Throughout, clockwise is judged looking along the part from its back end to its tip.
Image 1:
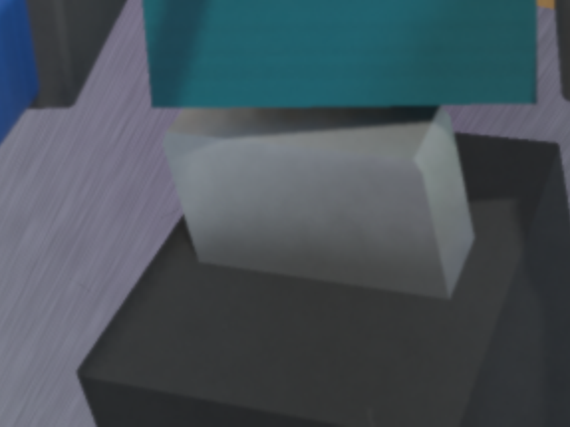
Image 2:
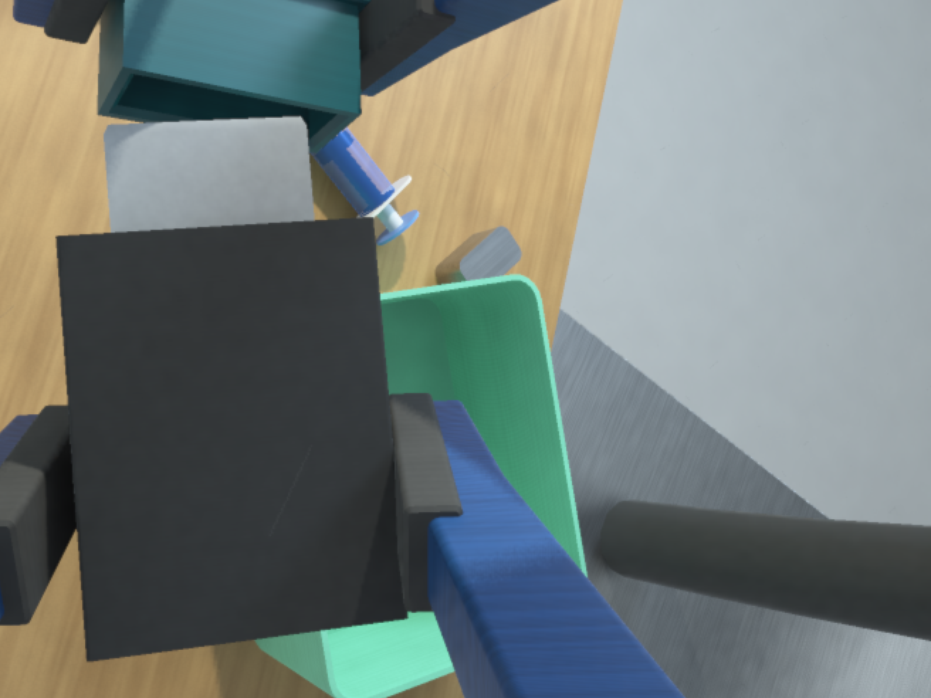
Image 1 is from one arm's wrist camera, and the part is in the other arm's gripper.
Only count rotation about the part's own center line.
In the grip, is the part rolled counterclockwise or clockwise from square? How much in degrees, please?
9° clockwise

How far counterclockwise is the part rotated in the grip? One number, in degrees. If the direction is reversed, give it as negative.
-9

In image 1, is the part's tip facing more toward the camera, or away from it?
Toward
